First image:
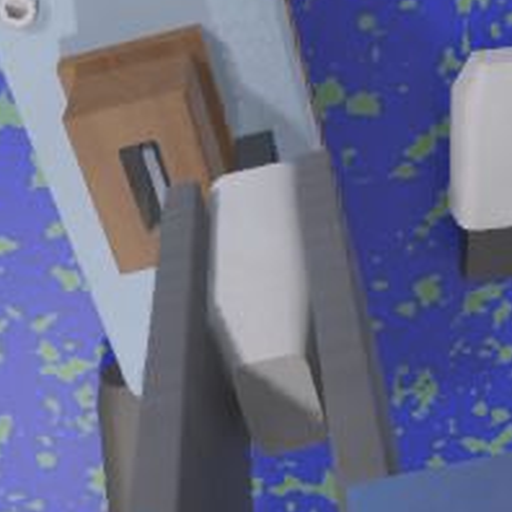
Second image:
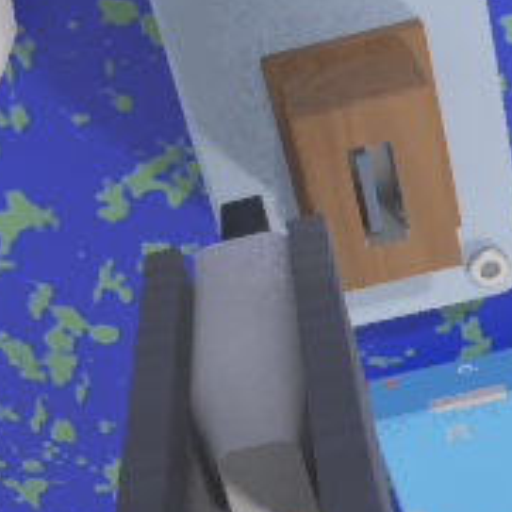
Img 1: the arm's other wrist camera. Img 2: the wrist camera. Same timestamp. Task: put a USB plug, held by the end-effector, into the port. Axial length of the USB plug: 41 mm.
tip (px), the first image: (265, 176)
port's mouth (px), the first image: (151, 187)
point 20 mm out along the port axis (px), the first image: (139, 277)
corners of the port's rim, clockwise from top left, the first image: (116, 149), (156, 139), (184, 225), (146, 234)
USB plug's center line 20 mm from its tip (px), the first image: (271, 268)
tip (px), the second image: (254, 245)
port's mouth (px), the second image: (378, 195)
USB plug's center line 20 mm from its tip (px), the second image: (260, 346)
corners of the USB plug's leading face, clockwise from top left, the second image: (220, 202), (260, 193), (286, 287), (247, 296)
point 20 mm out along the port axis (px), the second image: (404, 285)
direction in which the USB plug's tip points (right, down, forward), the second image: [-0.03, -0.45, 0.89]
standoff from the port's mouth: 5 mm
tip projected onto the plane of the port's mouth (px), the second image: (253, 226)
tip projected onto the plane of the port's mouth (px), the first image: (263, 159)
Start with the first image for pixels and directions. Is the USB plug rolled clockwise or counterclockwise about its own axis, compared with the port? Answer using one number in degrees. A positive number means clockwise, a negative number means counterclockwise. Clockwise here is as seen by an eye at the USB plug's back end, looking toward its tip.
0
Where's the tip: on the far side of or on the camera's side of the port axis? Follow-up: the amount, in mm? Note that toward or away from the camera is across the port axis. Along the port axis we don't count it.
4 mm to the camera's side
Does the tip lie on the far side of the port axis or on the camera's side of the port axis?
camera's side
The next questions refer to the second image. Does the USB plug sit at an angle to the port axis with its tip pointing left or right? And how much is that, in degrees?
0°
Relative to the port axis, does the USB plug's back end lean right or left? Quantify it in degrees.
0°
